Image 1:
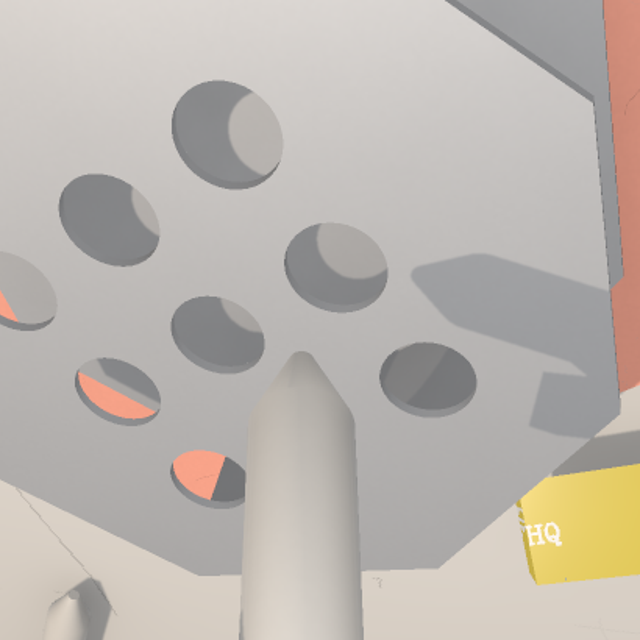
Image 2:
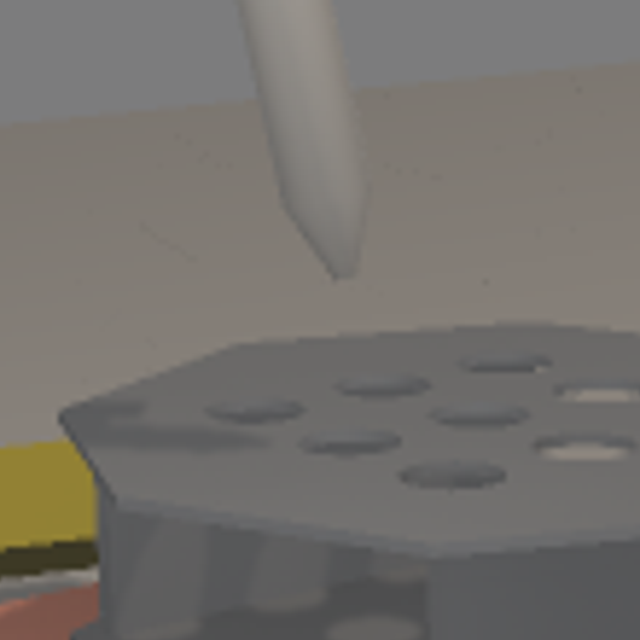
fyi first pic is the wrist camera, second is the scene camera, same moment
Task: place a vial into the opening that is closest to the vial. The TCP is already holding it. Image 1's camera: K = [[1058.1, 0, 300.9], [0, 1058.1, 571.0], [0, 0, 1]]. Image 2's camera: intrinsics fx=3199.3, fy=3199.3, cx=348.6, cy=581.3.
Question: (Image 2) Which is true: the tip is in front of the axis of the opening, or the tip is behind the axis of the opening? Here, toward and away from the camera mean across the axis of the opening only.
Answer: in front
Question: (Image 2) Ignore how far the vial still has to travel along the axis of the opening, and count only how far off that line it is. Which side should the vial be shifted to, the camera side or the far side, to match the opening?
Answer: The far side, 3 mm.
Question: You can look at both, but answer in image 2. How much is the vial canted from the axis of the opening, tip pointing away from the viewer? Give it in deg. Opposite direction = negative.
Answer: -2.7
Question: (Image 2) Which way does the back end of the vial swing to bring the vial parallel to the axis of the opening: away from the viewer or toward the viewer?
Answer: toward
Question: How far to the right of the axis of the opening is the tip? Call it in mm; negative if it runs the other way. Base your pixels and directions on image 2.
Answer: 0
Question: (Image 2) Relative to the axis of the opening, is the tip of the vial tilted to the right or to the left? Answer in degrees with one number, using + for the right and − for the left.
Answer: 11.3
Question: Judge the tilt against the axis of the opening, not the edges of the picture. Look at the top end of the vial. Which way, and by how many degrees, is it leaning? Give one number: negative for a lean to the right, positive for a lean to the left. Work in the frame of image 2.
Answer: +11.3°
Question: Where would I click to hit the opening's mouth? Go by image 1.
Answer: (335, 269)
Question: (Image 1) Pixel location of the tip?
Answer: (301, 360)
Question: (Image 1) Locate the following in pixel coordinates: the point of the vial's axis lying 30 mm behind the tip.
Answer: (301, 599)
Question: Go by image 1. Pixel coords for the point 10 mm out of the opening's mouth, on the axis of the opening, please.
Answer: (319, 322)
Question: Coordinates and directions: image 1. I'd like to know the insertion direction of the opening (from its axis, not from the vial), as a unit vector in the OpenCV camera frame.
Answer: [0.20, -0.77, 0.61]
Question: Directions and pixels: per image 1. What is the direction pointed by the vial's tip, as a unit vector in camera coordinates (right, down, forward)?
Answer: [0.00, -0.80, 0.59]
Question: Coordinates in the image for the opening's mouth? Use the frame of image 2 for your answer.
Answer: (350, 441)
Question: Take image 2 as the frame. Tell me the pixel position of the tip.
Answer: (345, 277)
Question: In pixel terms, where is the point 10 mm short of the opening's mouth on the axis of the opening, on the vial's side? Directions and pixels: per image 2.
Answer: (348, 358)
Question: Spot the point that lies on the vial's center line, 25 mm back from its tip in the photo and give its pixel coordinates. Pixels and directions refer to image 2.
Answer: (297, 61)
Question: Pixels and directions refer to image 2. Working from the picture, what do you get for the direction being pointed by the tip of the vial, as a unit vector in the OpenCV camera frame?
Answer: [0.22, 0.95, 0.25]
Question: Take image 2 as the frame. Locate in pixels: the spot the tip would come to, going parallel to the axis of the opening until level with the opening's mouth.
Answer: (349, 448)
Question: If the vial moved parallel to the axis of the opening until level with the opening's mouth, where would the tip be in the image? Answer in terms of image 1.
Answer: (336, 247)
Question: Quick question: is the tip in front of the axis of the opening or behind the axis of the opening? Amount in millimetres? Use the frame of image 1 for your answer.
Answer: in front, 3 mm
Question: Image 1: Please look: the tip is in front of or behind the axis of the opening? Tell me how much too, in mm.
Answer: in front, 3 mm
